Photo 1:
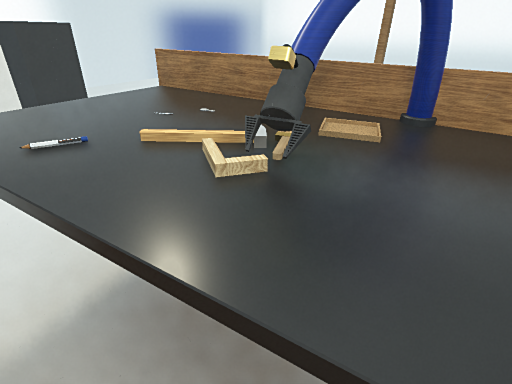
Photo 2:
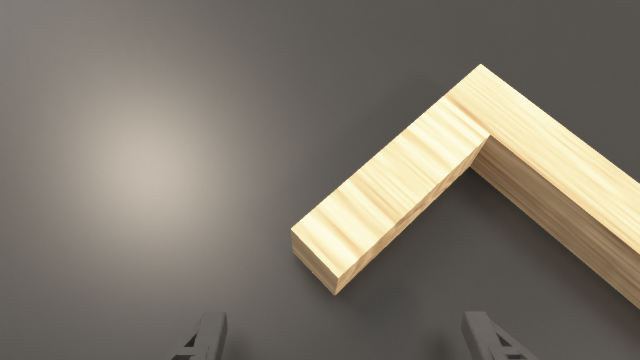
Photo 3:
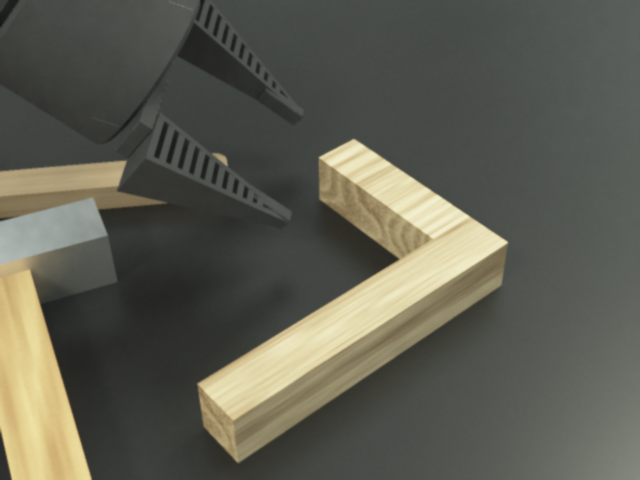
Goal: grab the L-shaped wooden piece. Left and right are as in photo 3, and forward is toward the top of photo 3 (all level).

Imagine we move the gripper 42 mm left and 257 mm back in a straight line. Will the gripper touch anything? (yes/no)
yes
